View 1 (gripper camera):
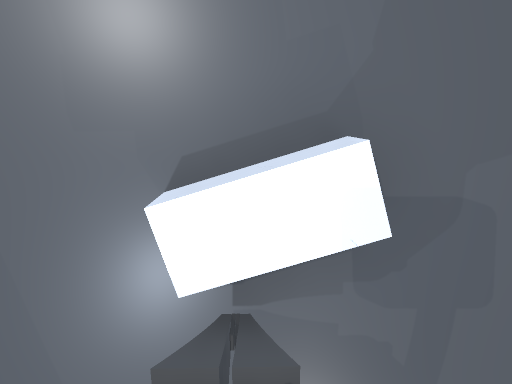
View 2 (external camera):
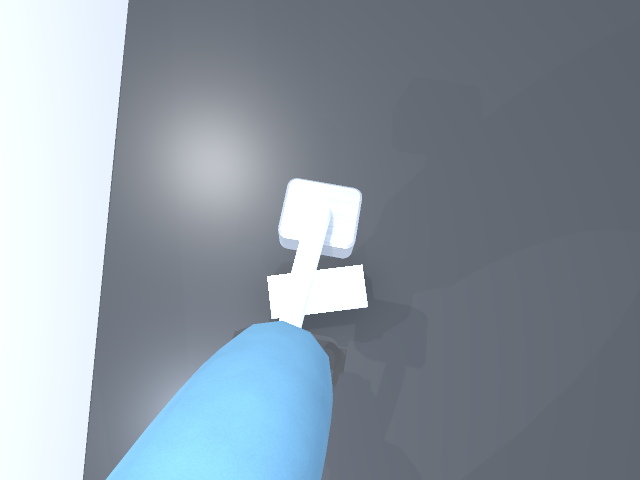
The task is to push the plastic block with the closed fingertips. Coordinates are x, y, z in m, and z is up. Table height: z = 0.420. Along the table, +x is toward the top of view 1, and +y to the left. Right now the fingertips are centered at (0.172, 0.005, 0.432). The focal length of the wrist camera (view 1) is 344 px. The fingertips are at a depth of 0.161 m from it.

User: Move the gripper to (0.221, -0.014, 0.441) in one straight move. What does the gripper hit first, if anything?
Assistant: The plastic block
